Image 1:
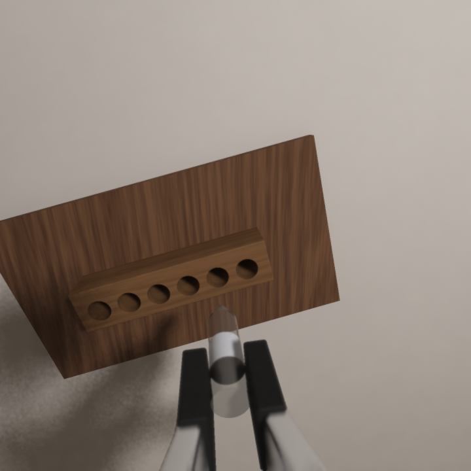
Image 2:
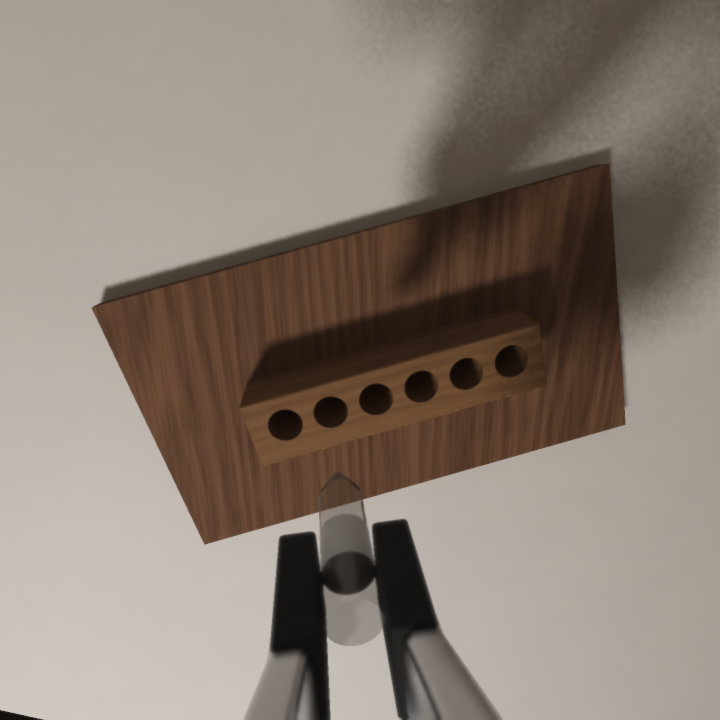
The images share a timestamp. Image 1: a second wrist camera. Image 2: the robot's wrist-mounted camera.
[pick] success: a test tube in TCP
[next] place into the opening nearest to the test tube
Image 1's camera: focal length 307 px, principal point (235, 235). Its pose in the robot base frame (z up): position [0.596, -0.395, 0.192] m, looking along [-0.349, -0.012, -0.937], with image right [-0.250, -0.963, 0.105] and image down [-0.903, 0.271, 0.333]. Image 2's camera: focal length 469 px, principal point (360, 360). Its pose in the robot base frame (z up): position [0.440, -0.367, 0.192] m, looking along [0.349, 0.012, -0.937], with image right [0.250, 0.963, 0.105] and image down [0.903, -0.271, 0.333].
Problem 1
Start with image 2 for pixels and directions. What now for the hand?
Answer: Shift the test tube 0.35 cm to the near side. Then guide it straight in.
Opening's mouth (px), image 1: (217, 277)
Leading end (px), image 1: (220, 307)
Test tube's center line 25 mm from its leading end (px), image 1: (224, 343)
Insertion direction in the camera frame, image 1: [-0.10, -0.33, 0.94]
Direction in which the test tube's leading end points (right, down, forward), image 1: [-0.10, -0.33, 0.94]
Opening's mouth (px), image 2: (330, 412)
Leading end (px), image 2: (338, 475)
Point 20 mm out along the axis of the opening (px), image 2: (333, 438)
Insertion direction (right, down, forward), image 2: [-0.10, -0.33, 0.94]
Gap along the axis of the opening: 3.67 cm
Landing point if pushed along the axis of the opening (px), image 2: (332, 420)
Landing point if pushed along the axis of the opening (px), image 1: (216, 272)
